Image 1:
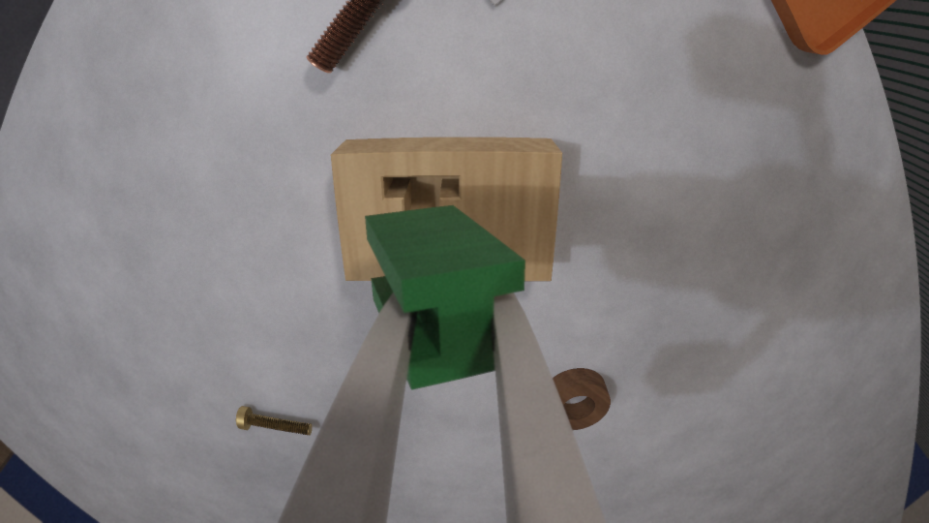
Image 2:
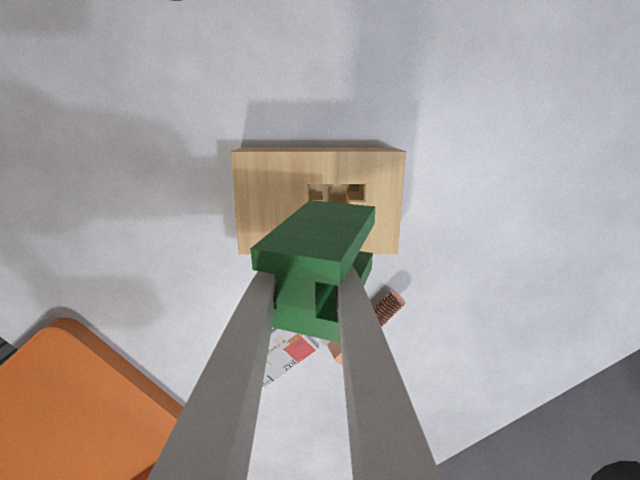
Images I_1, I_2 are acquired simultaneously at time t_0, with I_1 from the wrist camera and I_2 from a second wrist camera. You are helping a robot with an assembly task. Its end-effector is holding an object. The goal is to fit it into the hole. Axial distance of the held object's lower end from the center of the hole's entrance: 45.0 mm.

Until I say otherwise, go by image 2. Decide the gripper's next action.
Tilt the object's back end 20° right and 5° up in the image, pivoting on its tip. Move the object 1.2 mm up in the image. Then slide it straight in.

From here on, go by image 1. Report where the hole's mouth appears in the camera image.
(421, 212)

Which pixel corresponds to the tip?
(412, 252)

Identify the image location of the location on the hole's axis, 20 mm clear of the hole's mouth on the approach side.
(418, 229)

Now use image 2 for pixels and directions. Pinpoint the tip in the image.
(341, 234)

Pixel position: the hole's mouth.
(336, 211)

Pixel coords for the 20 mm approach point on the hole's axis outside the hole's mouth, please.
(338, 219)

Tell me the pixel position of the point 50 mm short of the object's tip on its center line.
(306, 280)

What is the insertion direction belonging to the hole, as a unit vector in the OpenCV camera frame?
[0.00, -0.33, 0.95]

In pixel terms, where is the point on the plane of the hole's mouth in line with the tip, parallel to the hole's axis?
(336, 213)

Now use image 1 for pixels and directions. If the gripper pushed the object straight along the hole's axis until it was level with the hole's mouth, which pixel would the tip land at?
(421, 210)
